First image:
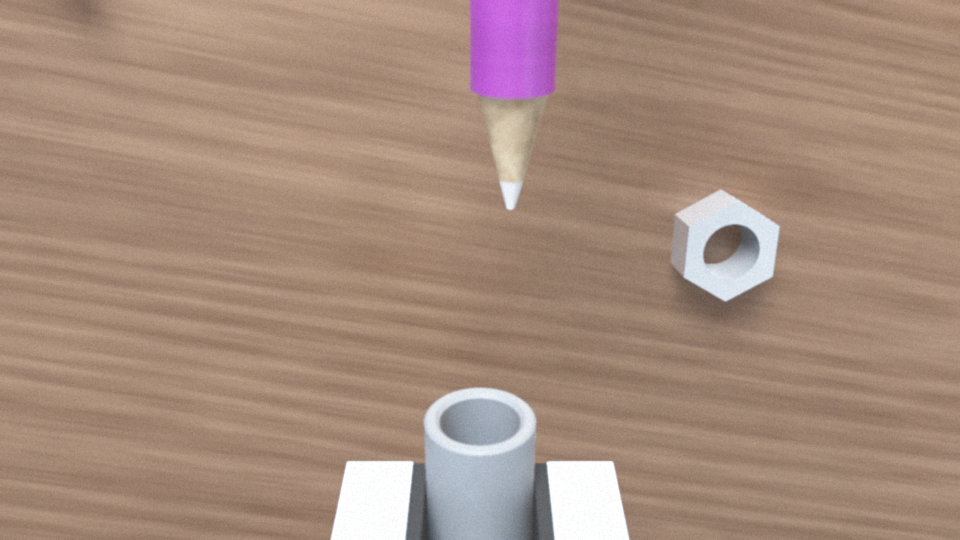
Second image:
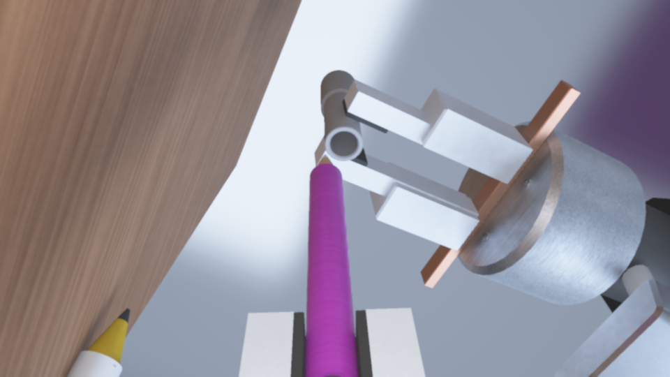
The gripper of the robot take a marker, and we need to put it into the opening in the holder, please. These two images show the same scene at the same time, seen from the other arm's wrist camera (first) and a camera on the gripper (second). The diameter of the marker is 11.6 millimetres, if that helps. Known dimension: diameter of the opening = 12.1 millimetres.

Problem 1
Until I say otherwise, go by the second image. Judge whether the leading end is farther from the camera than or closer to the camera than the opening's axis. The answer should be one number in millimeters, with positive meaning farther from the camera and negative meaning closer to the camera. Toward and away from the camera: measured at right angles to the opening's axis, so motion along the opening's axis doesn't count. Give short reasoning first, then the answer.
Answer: The second image: leading end at (325, 155), opening at (343, 144)
The first image: leading end at (510, 207), opening at (479, 417)
Let g be the gap along the axis, d the offset away from the second image's camera, and s the offset to the right in the second image
s ≈ -7.8 mm
In the second image it looks 3.5 mm out along the axis: 0.43 g + 0.9 d + 0.03 s = 3.5
In the first image it looks 30.1 mm out along the axis: 0.81 g - 0.3 d - 0.5 s = 30.1
Solving: g = 28.8 mm, d = -9.6 mm
So: -9.6

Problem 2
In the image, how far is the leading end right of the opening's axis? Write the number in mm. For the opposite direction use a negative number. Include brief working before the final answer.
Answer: Leading end at (325, 155), opening at (343, 144)
Gap along the axis ≈ 28.7 mm
Pushed straight in, it lands at (324, 124)
Its miss has a component of 18.2 px left
Scale that way ≈ 2.35 px/mm
Offset = 18.2 / 2.35 = 7.7 mm
So: -7.7
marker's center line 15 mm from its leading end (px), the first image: (512, 106)
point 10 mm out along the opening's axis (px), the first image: (479, 359)
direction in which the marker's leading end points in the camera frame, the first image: [0.00, 0.90, 0.43]
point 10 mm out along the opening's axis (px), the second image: (344, 155)
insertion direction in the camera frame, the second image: [-0.03, -0.50, 0.87]
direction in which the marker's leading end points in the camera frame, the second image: [-0.03, -0.50, 0.87]
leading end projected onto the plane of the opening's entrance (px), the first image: (507, 375)

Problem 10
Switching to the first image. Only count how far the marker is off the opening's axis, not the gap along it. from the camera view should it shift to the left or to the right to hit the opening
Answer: to the left

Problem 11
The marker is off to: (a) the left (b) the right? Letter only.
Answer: b
